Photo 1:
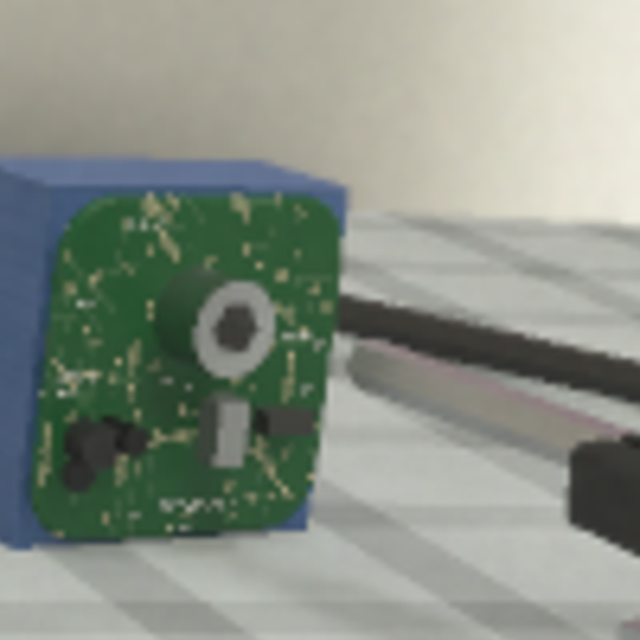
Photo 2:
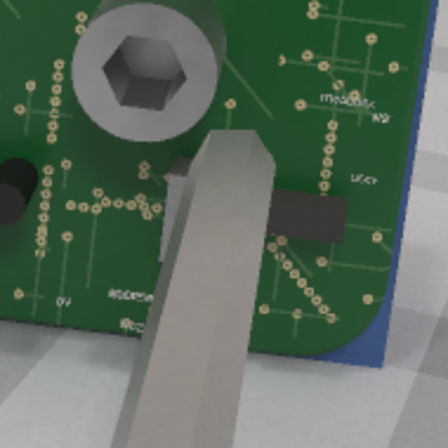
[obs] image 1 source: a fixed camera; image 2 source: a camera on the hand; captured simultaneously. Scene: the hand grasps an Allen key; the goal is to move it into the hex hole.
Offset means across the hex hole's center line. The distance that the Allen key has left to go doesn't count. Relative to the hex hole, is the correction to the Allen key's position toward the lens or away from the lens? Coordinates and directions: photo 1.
Toward the lens
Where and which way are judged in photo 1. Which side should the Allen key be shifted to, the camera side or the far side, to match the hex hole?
The camera side, 9.0 mm.
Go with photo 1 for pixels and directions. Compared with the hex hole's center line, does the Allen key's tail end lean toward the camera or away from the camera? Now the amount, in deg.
0°
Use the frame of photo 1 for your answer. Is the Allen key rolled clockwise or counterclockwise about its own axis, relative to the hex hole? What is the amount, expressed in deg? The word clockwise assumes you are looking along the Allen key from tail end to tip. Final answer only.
8° counterclockwise
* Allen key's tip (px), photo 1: (363, 362)
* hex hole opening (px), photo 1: (235, 329)
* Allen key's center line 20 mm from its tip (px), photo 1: (469, 401)
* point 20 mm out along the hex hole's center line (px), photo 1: (334, 366)
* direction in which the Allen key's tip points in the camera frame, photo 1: [-0.54, -0.21, 0.81]
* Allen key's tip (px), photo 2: (233, 162)
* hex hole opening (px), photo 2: (144, 73)
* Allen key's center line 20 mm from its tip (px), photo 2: (209, 274)
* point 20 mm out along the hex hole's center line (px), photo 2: (109, 159)
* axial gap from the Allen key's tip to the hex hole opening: 14.8 mm
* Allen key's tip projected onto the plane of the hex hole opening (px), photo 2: (247, 98)
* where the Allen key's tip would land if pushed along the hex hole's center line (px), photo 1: (291, 336)
